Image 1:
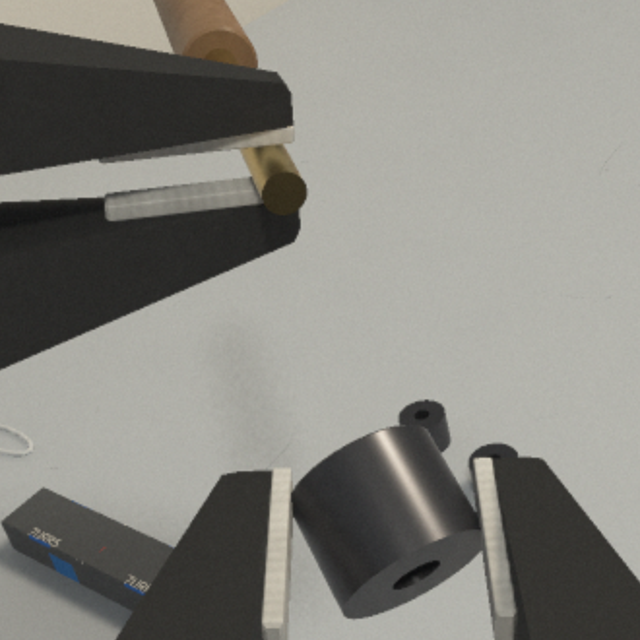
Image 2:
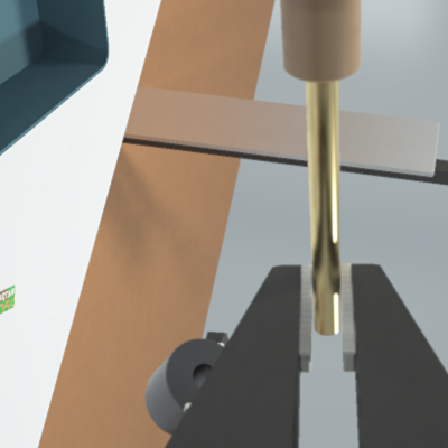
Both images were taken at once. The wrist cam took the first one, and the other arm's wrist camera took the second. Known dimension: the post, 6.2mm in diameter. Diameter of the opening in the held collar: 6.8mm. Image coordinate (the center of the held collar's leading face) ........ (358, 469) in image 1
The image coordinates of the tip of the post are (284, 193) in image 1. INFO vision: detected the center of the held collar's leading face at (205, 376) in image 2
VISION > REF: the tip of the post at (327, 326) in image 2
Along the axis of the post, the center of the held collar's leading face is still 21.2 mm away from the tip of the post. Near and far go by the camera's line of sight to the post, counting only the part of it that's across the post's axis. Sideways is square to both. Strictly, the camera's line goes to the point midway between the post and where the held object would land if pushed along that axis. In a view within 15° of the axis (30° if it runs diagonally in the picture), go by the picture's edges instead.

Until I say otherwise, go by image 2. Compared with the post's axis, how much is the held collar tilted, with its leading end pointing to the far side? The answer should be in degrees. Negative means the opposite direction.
-21
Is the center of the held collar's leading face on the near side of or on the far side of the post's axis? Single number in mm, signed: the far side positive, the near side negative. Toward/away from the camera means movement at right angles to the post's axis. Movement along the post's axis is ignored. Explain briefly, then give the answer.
Image 2: leading end at (205, 376), post at (327, 326)
Image 1: leading end at (358, 469), post at (284, 193)
Let g be the gap along the axis, d the offset away from image 2's camera, and s the offset to the right in image 2
s ≈ -30.4 mm
In image 2 it looks 12.0 mm out along the axis: 0.7 g - 0.71 d - 0.09 s = 12.0
In image 1 it looks -7.6 mm across the axis (right is positive): 0.88 d + 0.48 s = -7.6
Solving: g = 21.3 mm, d = 7.9 mm
Answer: 7.9
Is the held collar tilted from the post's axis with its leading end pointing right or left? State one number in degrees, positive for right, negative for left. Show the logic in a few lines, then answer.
Leading end at (205, 376)
10 mm back along its center line: (190, 390)
If it were straight, that would be at (209, 402)
The difference has a component of 18.0 px left
At about 3.86 px/mm, that's 18.0 / 3.86 = 4.7 mm
Its back end leans asin(4.7 / 10) = 28° that way, so its leading end points right
Answer: 28
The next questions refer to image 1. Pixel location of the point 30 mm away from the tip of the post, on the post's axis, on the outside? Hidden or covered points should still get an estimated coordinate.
(332, 287)
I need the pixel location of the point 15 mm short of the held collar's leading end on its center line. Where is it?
(413, 568)
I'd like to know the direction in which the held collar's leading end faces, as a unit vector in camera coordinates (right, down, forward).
[-0.46, -0.77, 0.44]
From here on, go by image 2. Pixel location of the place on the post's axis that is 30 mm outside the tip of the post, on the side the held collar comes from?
(329, 409)
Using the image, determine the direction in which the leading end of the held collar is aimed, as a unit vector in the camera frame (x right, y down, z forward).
[0.49, -0.55, -0.68]
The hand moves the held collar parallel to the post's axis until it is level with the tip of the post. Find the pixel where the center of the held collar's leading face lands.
(195, 316)
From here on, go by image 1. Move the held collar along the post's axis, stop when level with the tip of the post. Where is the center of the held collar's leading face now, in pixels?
(325, 389)
